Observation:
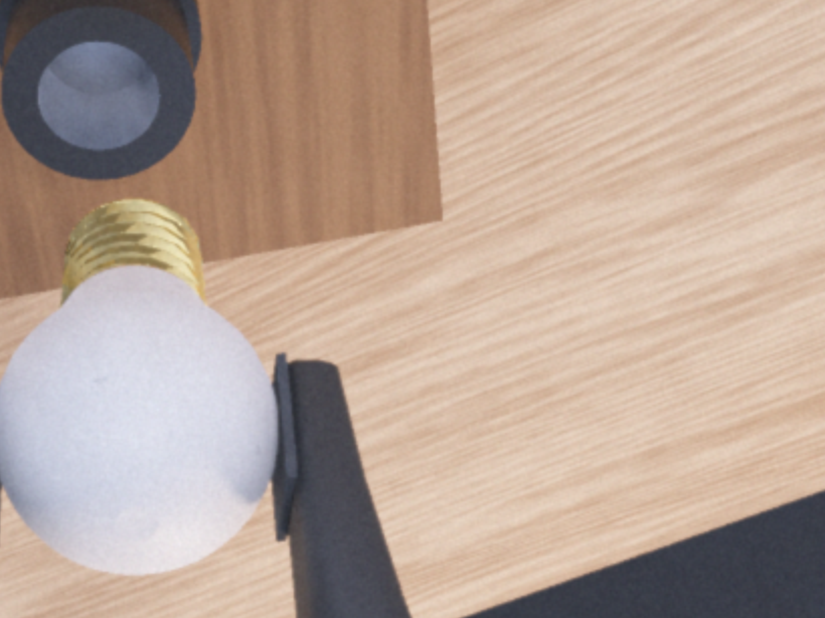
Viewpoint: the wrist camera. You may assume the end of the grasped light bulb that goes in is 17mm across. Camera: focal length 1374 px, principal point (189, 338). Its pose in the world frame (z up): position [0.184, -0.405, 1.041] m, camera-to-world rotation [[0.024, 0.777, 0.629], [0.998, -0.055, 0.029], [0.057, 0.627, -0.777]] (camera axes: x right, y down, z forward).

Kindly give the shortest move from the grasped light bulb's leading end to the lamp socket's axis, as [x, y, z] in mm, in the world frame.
[0.2, -3.9, 0.0]
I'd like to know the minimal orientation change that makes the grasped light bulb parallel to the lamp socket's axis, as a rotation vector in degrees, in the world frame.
[-1, 6, 0]
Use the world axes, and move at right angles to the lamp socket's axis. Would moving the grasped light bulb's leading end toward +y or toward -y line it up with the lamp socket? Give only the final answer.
-y
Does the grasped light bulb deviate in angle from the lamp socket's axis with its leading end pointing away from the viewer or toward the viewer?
Away
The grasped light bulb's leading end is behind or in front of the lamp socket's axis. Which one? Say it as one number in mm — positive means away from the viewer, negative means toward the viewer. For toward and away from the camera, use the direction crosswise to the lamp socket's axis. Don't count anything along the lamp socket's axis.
-0.3
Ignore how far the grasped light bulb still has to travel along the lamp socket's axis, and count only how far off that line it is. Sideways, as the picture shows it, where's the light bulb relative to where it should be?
Too far right
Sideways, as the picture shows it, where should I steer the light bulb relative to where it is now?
Further left
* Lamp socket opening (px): (98, 97)
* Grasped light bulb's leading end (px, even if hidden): (132, 255)
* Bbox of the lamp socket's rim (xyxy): [38, 41, 159, 149]
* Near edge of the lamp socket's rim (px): (96, 41)
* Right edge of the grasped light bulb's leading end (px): (195, 254)
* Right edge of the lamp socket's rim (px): (159, 96)
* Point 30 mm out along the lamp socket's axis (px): (100, 211)
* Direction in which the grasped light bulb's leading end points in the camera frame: [-0.04, -0.55, 0.84]
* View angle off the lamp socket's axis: 29°
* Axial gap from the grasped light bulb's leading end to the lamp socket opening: 40.3 mm
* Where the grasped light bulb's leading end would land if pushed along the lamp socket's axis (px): (125, 94)
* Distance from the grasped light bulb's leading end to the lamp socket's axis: 3.9 mm
